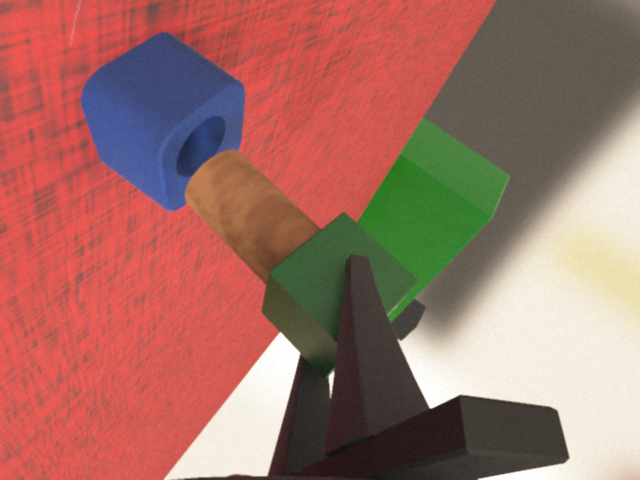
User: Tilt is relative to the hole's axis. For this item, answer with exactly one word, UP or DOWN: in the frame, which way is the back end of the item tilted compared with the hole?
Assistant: DOWN
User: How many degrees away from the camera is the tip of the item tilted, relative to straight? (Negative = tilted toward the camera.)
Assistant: 7°
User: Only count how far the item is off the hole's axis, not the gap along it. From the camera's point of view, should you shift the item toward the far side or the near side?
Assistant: The far side
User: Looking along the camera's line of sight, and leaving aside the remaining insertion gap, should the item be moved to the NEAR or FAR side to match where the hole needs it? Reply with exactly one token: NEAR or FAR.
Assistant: FAR
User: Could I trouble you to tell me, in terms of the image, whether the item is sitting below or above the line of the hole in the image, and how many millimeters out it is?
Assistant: Below, 5.5 mm
